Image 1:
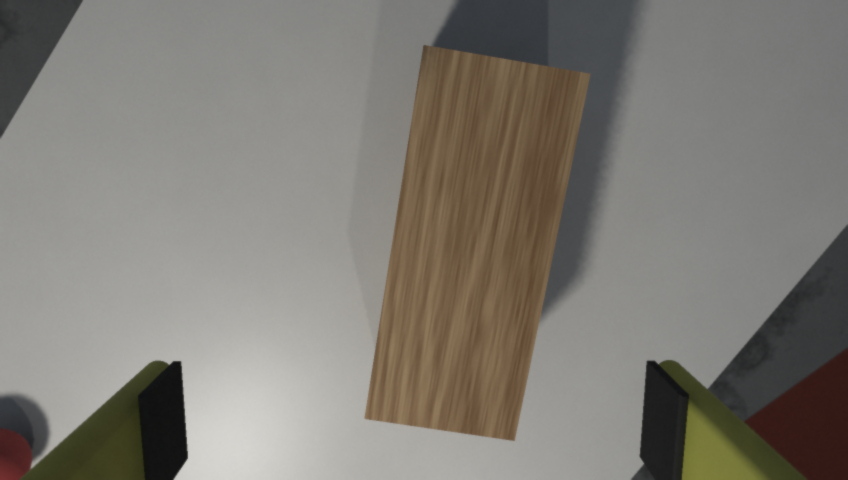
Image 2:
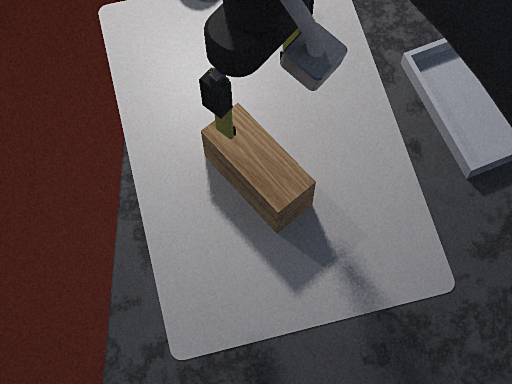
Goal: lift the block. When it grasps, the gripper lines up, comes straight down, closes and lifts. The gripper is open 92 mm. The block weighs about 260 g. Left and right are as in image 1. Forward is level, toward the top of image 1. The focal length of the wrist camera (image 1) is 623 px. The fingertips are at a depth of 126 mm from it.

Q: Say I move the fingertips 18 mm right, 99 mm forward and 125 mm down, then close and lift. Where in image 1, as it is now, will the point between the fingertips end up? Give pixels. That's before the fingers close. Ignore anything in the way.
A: [461, 9]

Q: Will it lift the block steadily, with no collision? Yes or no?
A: No
